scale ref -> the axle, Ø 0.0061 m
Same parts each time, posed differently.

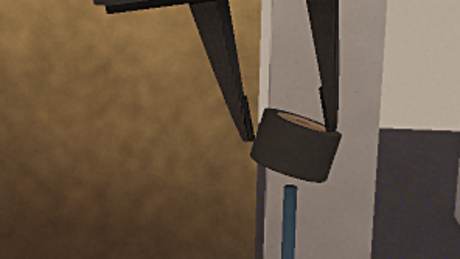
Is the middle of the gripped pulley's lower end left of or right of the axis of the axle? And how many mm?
Left, 1.4 mm
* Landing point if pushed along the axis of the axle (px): [287, 185]
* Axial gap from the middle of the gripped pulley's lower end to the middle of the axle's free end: 7.6 mm

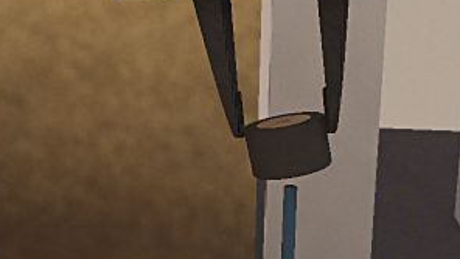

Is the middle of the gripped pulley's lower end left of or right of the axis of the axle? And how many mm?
Right, 0.7 mm
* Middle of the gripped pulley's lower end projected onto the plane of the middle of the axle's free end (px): [292, 183]
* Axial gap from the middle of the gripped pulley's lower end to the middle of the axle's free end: 6.8 mm

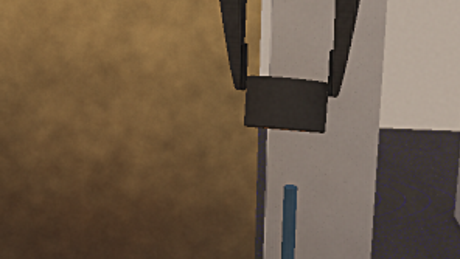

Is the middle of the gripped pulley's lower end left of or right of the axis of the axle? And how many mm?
Left, 3.5 mm
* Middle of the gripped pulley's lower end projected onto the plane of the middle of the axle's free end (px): [282, 183]
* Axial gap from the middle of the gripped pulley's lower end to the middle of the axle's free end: 24.6 mm

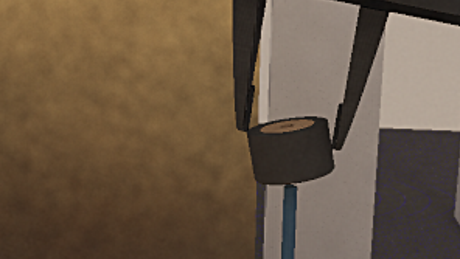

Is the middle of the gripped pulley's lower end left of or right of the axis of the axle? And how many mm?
Right, 1.8 mm
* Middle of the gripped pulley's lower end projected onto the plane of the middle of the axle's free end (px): [294, 186]
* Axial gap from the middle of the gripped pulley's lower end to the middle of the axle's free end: 5.6 mm

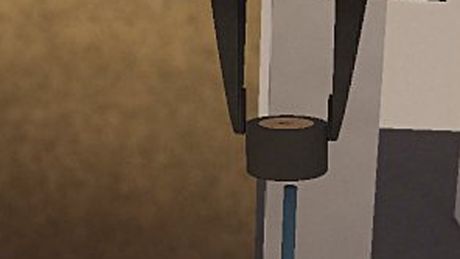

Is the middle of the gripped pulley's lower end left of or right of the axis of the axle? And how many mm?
Left, 1.7 mm
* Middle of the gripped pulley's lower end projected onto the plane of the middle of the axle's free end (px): [286, 185]
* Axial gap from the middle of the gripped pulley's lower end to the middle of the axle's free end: 6.5 mm

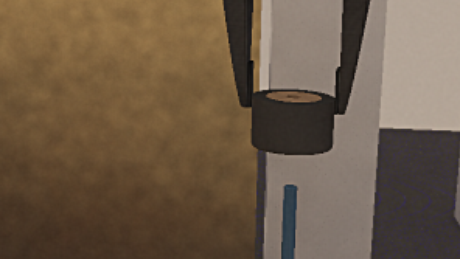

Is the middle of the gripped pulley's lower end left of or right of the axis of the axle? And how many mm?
0.0 mm
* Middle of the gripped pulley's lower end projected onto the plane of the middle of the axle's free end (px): [290, 186]
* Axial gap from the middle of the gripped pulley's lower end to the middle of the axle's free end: 18.3 mm

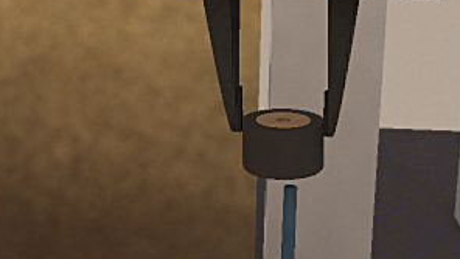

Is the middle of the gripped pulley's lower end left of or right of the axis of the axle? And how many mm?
Left, 3.5 mm
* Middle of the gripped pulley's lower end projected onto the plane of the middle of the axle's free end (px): [282, 183]
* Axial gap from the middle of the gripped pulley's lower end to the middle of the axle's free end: 7.5 mm

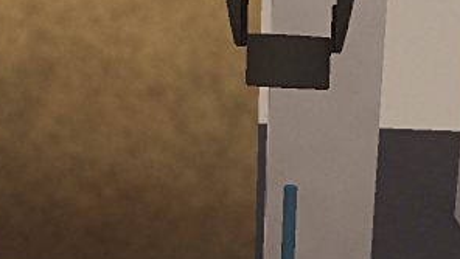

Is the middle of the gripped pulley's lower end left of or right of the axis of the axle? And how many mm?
Left, 2.9 mm
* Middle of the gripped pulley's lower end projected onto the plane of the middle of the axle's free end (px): [283, 187]
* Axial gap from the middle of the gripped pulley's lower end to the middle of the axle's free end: 44.6 mm
